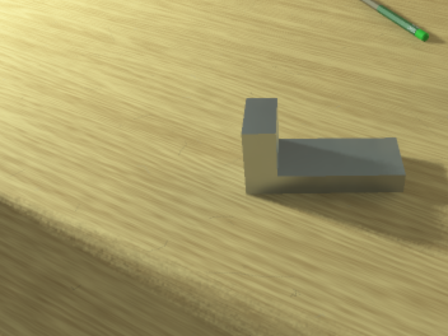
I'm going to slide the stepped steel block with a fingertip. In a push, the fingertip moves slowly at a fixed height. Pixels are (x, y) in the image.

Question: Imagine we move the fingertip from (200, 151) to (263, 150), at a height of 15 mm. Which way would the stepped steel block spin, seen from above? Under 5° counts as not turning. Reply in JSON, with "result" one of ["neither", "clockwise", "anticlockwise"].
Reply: {"result": "neither"}
